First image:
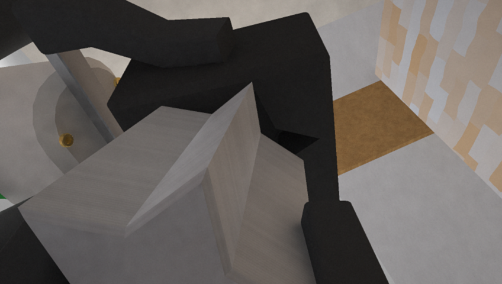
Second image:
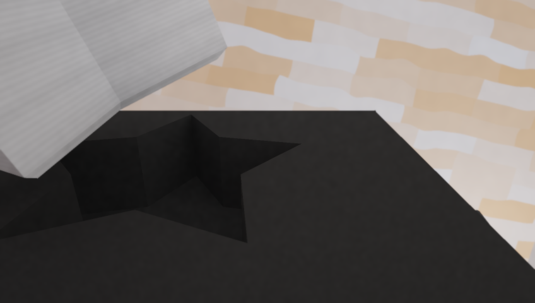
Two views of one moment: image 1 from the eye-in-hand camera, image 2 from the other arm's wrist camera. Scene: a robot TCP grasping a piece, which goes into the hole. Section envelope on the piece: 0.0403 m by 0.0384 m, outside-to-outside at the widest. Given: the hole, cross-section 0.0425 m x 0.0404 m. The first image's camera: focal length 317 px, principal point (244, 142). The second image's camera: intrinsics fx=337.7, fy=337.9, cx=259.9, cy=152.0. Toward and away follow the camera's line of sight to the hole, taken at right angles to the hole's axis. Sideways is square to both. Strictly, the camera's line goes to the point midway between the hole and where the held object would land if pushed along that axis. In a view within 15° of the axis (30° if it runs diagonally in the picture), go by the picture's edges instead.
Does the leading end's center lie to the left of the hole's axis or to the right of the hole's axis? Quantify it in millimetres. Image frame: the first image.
Left, 7 mm
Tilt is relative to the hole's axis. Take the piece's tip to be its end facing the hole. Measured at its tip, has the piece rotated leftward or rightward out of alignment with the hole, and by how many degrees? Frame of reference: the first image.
Rightward, 8.0°
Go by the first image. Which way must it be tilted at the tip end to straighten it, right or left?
left
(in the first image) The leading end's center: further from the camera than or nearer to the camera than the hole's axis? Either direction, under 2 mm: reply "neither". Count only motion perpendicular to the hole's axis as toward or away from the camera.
Nearer
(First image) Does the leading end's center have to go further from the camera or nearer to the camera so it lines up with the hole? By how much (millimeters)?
Further, 8 mm
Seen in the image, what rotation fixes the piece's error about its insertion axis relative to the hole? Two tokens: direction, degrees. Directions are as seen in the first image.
anticlockwise 14.6
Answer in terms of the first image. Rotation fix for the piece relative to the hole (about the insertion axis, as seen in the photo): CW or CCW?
CCW
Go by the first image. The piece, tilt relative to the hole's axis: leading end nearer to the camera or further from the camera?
Further
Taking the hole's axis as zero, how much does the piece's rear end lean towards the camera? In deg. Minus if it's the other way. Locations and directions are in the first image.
19.7
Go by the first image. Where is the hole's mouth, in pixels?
(248, 152)
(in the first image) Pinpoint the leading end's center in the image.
(225, 152)
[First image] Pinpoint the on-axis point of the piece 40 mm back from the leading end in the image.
(182, 250)
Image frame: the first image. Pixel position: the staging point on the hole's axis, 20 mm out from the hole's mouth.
(250, 203)
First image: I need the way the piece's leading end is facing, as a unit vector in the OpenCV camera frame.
[0.12, -0.36, 0.92]
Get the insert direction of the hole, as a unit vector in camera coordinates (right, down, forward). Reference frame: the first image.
[-0.02, -0.66, 0.75]
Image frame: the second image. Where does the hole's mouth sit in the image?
(162, 162)
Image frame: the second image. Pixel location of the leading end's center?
(73, 118)
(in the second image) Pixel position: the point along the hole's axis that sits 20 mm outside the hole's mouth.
(143, 16)
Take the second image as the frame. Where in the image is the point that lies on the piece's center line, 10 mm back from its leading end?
(20, 40)
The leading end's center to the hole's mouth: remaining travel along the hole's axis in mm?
8 mm
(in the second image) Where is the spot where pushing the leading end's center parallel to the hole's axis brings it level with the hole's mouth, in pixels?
(88, 177)
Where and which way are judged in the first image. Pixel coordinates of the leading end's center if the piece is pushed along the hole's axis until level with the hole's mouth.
(226, 133)
